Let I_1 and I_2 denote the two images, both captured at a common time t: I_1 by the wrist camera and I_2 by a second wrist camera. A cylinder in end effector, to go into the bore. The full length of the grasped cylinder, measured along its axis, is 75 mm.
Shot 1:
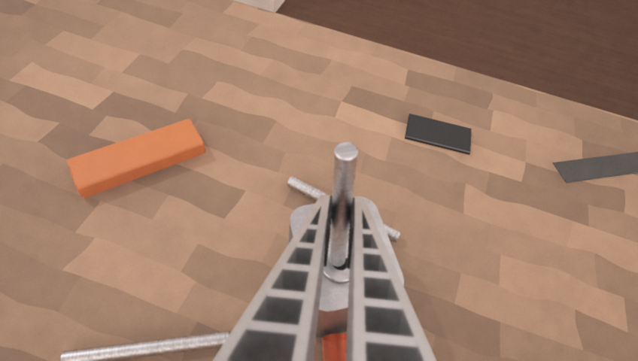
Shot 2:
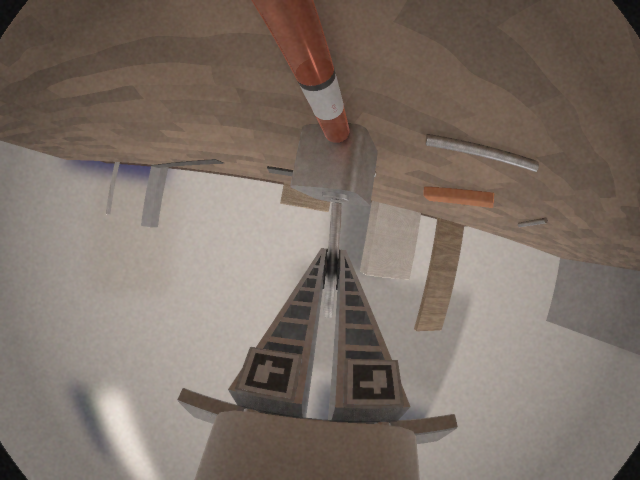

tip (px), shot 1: [337, 259]
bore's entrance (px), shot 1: [340, 262]
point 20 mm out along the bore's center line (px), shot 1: [346, 241]
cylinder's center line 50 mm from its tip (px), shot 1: [342, 197]
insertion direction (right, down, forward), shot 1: [-0.09, 0.58, 0.81]
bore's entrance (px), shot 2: [335, 199]
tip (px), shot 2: [337, 203]
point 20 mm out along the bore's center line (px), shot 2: [330, 229]
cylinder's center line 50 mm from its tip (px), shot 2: [330, 279]
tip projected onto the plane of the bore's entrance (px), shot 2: [337, 199]
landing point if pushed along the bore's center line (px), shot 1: [336, 261]

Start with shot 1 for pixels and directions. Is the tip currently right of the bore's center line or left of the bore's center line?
left

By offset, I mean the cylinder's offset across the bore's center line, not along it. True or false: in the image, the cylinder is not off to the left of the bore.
False
